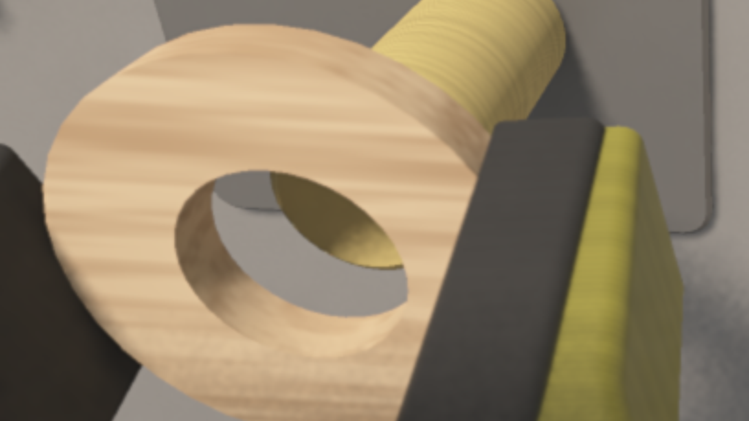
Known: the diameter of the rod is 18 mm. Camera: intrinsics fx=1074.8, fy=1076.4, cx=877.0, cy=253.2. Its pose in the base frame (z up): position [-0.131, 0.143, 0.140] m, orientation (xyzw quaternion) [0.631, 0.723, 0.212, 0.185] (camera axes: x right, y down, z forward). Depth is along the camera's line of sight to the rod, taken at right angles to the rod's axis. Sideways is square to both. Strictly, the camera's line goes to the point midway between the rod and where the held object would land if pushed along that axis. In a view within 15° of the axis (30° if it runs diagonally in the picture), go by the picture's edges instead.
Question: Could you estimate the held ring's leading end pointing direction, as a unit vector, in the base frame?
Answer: [0.00, 0.00, -1.00]
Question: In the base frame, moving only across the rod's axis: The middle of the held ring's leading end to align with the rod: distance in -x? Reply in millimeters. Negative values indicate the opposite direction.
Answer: -1.8
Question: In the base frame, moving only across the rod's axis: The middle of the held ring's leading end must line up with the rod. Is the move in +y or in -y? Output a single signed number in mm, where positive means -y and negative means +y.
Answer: 0.4
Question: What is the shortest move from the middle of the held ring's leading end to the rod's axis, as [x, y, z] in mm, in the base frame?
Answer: [1.8, -0.4, 0.0]
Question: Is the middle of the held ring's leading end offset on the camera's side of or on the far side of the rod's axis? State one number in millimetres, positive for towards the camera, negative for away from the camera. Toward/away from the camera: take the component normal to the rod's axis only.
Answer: 1.7
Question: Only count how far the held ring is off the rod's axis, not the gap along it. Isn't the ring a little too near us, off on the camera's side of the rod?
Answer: Yes
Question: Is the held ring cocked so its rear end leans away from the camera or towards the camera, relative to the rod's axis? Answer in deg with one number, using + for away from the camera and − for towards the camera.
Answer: 0
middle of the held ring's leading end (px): (324, 231)
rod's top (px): (359, 200)
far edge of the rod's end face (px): (320, 248)
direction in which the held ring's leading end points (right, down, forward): [0.00, -0.54, 0.84]
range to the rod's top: 11.7 cm
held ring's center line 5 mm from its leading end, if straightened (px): (298, 262)
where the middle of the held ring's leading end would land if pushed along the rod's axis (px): (362, 185)
